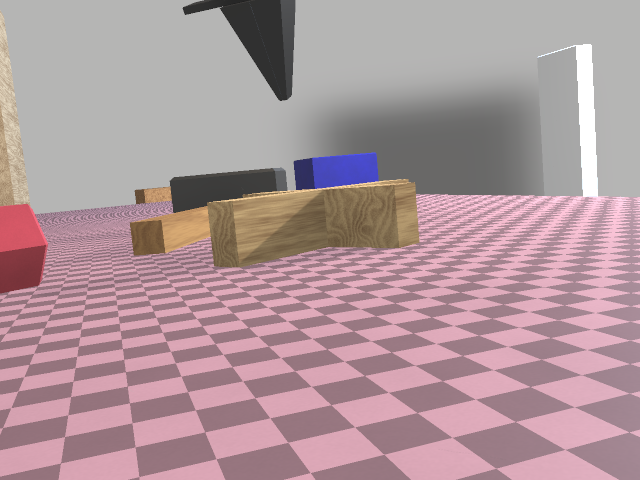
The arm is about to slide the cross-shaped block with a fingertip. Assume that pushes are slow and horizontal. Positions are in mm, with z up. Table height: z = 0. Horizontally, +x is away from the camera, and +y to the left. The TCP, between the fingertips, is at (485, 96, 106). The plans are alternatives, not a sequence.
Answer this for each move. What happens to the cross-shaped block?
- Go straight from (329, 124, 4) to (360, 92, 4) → It slides, and turns clockwise by about 15° (seen from above).
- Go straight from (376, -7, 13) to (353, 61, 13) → It slides, and turns counterclockwise by about 15° (seen from above).
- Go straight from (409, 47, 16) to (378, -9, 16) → It slides, and turns clockwise by about 30° (seen from above).
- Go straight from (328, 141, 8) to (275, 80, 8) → It slides, and turns counterclockwise by about 35° (seen from above).
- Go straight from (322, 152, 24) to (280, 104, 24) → It slides, and turns counterclockwise by about 20° (seen from above).
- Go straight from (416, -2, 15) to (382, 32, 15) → It slides along with almost no turn.
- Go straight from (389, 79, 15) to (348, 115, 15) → It slides, and turns counterclockwise by about 30° (seen from above).
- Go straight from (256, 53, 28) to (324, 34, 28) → It slides, and turns counterclockwise by about 25° (seen from above).
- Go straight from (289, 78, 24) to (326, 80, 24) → It slides, and turns clockwise by about 10° (seen from above).
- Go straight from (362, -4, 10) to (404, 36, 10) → It slides, and turns counterclockwise by about 20° (seen from above).
